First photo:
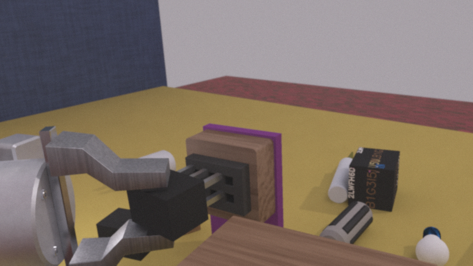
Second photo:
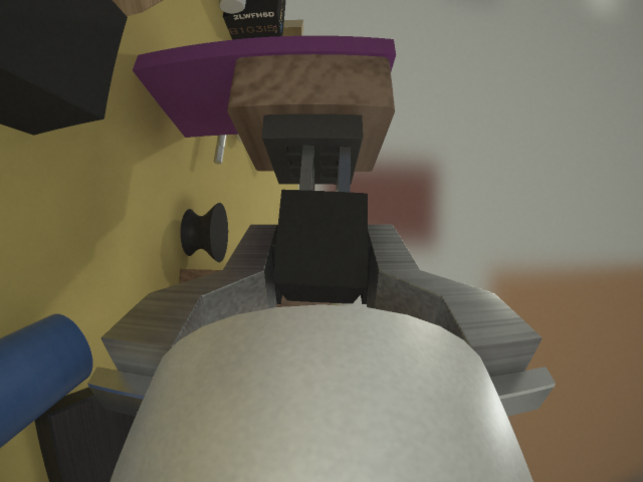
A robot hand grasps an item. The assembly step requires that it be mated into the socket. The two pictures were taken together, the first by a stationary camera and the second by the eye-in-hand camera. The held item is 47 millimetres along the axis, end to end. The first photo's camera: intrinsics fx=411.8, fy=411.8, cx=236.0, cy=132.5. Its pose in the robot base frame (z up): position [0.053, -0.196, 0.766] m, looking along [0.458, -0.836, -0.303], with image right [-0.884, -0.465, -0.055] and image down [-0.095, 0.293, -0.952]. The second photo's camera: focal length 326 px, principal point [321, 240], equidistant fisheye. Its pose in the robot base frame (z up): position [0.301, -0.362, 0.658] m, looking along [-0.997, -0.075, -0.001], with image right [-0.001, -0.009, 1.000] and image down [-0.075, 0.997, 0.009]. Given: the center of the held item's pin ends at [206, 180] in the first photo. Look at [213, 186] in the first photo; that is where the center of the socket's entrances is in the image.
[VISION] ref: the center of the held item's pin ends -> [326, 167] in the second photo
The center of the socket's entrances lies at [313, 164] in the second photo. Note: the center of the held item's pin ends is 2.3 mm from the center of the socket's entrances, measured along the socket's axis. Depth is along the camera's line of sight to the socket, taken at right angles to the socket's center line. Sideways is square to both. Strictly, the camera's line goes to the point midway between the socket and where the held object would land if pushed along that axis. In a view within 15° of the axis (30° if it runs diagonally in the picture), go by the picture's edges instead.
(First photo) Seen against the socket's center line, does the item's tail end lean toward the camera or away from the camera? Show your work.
If it were straight, the item would be seen about 45° from end-on
It's seen about 52° from end-on
Its tail end leans 52 - 45 = 7° away from the camera, so its tip points toward the camera
So: away
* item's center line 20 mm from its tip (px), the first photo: [183, 192]
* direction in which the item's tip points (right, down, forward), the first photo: [0.65, -0.30, 0.70]
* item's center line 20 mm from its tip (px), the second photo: [323, 217]
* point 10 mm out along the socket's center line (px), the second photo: [313, 189]
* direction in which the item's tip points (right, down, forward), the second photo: [0.05, -0.95, 0.30]
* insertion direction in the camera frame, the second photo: [0.01, -0.98, 0.17]
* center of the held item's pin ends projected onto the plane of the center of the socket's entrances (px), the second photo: [326, 161]
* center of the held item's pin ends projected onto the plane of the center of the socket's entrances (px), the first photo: [209, 178]
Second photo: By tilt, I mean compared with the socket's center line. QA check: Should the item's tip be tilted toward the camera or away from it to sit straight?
The tip should be tilted 7° toward the camera.
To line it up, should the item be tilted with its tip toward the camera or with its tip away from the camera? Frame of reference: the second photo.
Tilt it 7° with its tip toward the camera.
